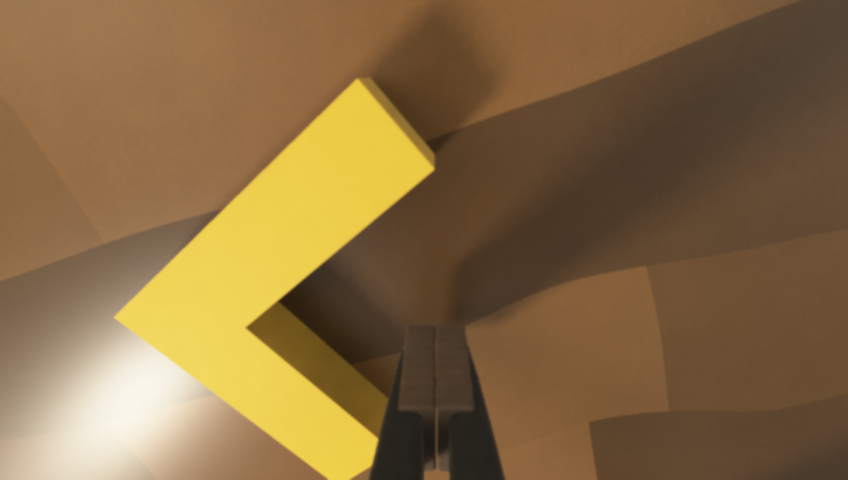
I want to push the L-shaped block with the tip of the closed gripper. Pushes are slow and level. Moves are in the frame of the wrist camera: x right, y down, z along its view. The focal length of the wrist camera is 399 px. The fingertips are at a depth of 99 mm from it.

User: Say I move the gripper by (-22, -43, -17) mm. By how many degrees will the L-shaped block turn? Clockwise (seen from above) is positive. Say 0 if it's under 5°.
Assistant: -23
